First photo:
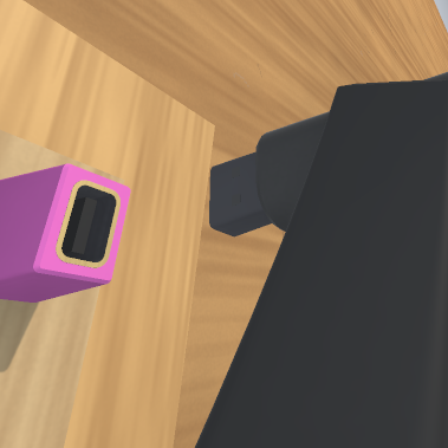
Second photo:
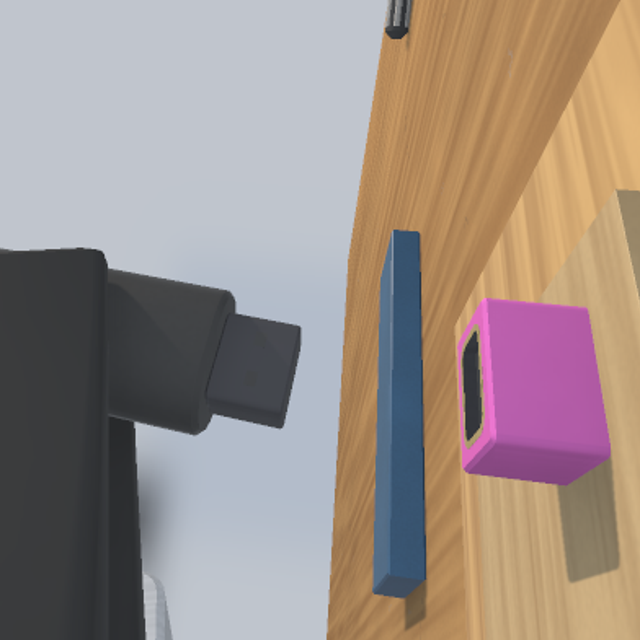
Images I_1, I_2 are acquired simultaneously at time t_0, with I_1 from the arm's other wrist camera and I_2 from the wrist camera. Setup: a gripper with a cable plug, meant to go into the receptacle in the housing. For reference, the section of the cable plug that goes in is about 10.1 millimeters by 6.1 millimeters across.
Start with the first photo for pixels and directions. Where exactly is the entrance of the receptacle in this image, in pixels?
(90, 223)
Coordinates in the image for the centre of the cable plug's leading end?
(222, 201)
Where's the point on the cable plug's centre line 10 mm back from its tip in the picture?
(290, 178)
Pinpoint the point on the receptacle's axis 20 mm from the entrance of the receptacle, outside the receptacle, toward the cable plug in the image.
(231, 188)
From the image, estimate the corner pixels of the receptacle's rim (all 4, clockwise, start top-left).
(79, 182), (117, 196), (102, 264), (58, 255)
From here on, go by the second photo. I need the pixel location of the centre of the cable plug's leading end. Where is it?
(292, 377)
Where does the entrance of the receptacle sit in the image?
(471, 385)
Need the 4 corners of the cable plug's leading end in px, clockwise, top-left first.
(302, 322), (301, 346), (282, 432), (282, 413)
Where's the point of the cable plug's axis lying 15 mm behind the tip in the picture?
(157, 349)
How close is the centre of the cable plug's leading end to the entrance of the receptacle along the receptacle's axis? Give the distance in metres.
0.018 m
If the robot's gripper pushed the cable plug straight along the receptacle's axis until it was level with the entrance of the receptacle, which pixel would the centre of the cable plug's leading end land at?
(474, 397)
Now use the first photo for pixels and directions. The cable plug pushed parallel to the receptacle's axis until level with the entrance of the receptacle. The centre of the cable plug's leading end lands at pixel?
(91, 235)
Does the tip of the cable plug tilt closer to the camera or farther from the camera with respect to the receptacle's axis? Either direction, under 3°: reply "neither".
neither
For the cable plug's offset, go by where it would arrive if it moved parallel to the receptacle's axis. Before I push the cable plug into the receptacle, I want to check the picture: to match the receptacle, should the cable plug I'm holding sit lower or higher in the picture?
higher
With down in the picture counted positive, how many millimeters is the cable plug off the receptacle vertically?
2 mm
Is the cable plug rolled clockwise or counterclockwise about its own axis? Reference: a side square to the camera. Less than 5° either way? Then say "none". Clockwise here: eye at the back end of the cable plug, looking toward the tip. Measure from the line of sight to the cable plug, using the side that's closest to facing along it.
clockwise
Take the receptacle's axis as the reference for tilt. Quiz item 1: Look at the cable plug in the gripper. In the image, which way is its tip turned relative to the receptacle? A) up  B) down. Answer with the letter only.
B
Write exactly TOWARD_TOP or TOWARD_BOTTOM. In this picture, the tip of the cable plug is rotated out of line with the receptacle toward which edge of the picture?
TOWARD_BOTTOM
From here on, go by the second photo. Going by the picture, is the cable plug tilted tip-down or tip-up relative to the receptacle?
tip-down
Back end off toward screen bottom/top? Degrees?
Toward screen top, 5°
